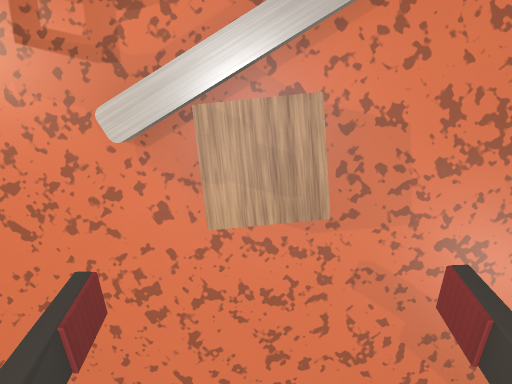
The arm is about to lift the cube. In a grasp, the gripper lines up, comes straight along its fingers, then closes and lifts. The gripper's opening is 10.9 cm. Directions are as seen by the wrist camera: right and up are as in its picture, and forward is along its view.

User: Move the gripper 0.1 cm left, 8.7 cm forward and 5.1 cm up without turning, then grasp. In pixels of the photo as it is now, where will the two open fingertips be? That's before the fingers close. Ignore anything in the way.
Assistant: [165, 159] and [360, 155]

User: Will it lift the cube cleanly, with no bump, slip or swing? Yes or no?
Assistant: Yes

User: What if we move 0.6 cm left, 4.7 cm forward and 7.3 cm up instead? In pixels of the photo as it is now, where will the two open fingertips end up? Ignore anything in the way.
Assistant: [132, 101] and [375, 96]

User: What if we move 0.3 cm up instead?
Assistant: [102, 283] and [440, 277]

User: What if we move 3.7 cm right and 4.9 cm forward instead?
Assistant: [229, 263] and [467, 258]

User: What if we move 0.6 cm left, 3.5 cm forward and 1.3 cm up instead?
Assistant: [123, 239] and [384, 235]

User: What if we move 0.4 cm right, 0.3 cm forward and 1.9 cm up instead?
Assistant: [118, 232] and [448, 226]

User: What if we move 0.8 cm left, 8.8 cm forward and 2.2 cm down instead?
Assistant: [153, 289] and [347, 285]

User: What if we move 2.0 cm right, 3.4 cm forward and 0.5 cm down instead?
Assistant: [184, 282] and [446, 277]

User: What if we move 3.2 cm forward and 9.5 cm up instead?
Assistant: [135, 38] and [401, 33]
